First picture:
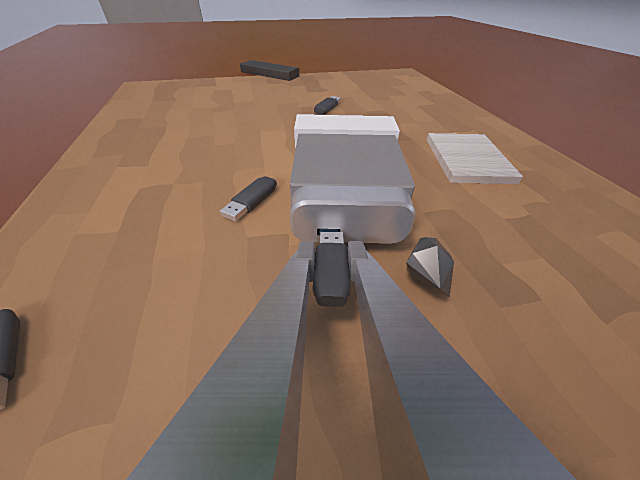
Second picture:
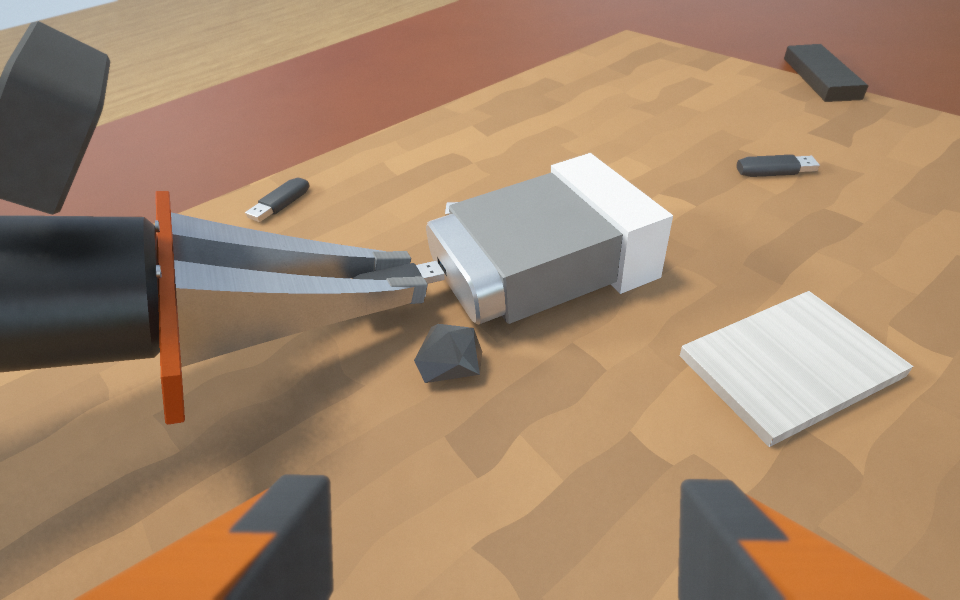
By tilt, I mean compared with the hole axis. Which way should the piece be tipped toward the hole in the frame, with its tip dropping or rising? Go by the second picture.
rising

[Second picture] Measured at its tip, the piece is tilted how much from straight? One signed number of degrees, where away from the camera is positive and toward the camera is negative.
+4°

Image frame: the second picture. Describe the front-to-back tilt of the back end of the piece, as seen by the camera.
Leaning toward the camera

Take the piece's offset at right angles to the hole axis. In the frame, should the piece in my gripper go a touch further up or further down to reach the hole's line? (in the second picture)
up

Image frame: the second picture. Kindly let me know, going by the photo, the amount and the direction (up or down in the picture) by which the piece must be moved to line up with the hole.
Up, 1.6 mm
